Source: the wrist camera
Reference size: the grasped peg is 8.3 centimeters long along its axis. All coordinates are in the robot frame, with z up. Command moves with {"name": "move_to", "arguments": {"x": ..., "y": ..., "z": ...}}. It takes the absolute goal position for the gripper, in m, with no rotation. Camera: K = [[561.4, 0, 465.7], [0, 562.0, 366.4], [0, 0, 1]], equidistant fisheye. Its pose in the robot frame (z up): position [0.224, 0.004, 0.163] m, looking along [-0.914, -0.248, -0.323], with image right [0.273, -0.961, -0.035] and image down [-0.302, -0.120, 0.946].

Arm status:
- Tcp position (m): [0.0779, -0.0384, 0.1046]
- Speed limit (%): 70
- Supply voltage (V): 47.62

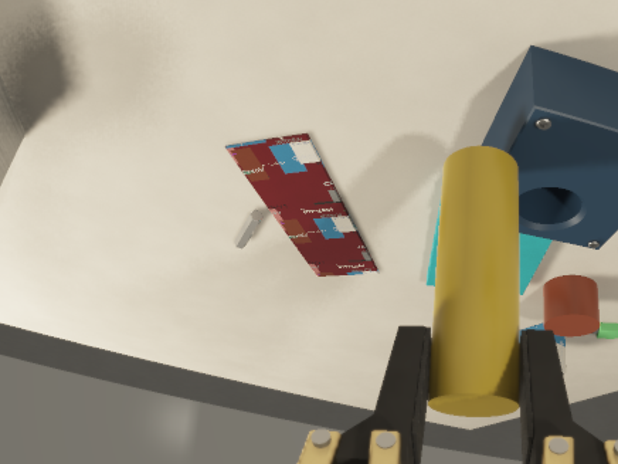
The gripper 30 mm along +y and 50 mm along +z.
{"name": "move_to", "arguments": {"x": 0.0779, "y": -0.0084, "z": 0.1546}}
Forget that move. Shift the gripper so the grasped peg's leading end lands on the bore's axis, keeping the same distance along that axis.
{"name": "move_to", "arguments": {"x": 0.0539, "y": -0.0741, "z": 0.1046}}
